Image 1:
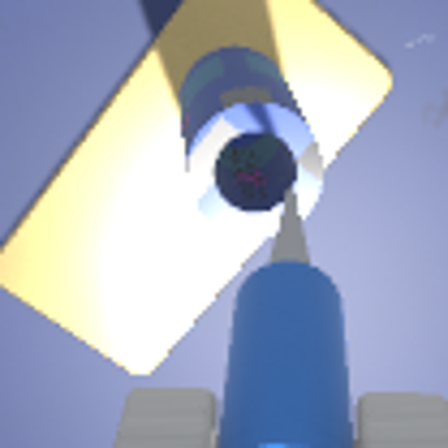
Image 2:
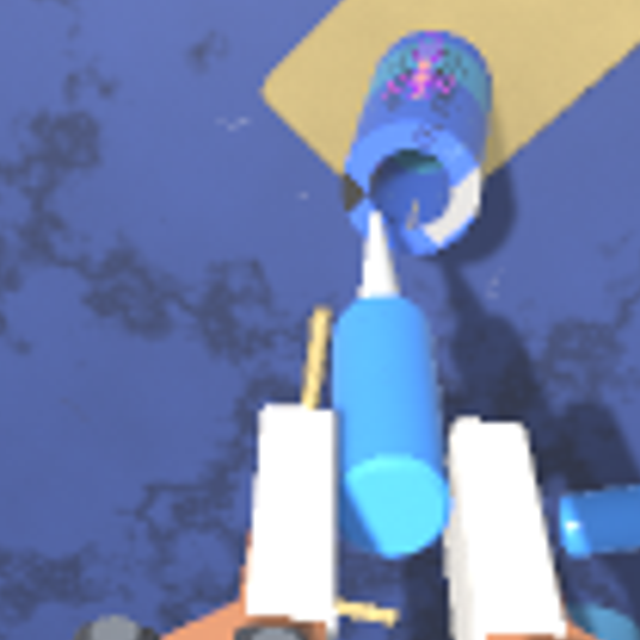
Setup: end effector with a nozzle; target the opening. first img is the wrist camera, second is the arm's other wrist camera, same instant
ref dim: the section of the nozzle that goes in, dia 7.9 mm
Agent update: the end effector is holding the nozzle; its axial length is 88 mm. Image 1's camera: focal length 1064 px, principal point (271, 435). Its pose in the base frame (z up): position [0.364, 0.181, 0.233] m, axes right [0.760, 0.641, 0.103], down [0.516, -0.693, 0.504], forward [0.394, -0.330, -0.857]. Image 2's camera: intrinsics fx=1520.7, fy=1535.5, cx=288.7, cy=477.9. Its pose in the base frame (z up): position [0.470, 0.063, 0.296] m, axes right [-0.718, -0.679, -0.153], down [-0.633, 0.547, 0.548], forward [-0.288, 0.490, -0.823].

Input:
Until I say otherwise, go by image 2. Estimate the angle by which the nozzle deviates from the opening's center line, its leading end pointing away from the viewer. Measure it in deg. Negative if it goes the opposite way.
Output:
3
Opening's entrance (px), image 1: (255, 172)
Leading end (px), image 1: (291, 192)
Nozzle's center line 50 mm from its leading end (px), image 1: (288, 329)
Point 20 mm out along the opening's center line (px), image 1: (267, 210)
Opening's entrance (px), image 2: (410, 189)
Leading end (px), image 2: (375, 214)
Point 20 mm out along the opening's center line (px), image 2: (399, 238)
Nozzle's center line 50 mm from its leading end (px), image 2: (383, 357)
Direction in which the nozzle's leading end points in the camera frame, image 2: [0.03, -0.53, 0.84]
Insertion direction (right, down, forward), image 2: [0.15, -0.55, 0.82]
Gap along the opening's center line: 1.18 cm
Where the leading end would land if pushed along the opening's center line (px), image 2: (382, 186)
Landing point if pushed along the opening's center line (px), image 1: (282, 171)
